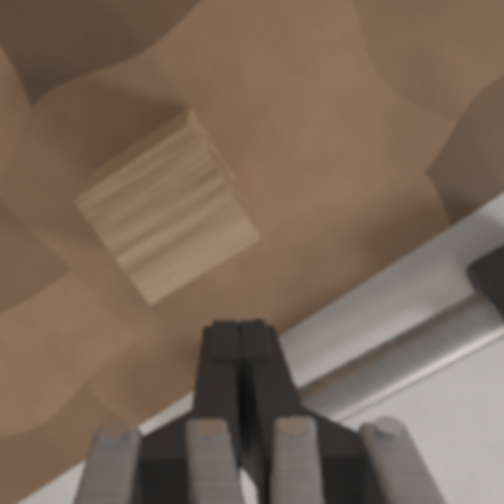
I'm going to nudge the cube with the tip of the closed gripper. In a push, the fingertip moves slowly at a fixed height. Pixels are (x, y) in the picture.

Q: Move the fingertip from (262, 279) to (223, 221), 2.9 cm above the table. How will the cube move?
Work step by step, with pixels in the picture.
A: In the picture, it goes mostly up.
The center of mass is at (171, 201).
The push's line passes right of the center of mass.
Pushing up, right of the center of mass, turns it counterclockwise.
Answer: It slides, and turns counterclockwise by about 15° (seen from above).
